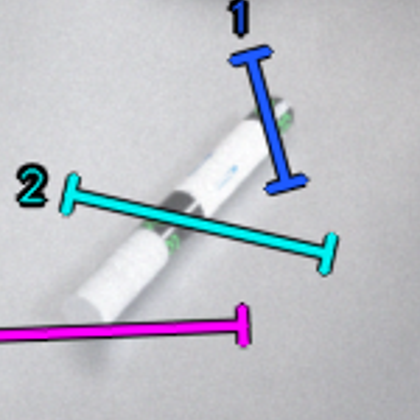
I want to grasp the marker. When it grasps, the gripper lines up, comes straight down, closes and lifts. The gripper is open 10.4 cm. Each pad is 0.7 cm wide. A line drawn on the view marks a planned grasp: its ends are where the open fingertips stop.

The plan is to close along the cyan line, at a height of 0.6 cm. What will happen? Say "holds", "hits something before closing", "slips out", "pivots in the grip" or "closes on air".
holds
